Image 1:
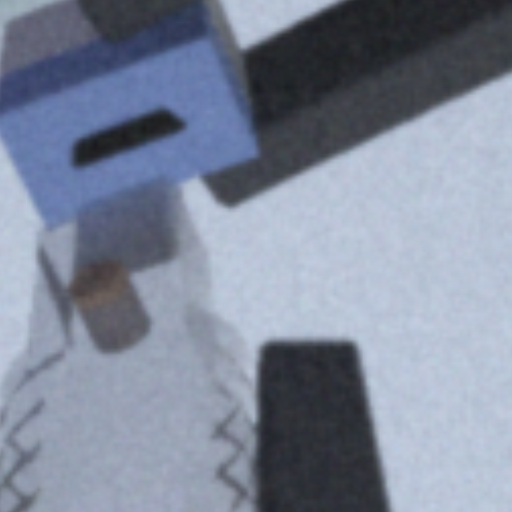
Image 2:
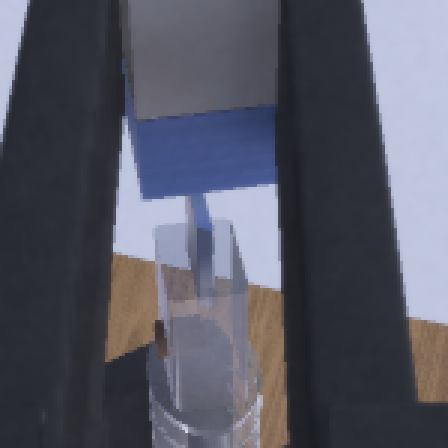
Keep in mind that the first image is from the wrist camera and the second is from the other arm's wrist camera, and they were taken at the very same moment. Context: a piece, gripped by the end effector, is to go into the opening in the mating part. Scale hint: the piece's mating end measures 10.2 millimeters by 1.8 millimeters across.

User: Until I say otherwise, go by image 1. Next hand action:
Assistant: It's lined up and straight, so slide it straight in.
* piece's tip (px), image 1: (125, 197)
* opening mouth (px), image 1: (124, 137)
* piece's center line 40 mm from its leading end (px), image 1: (122, 482)
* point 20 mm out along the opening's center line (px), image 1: (125, 245)
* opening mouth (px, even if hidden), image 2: (192, 124)
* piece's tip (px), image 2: (198, 201)
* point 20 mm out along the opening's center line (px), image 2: (197, 261)
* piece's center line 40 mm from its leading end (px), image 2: (205, 423)
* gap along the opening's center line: 11.0 mm
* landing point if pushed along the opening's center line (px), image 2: (195, 122)
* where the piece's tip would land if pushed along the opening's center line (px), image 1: (125, 140)
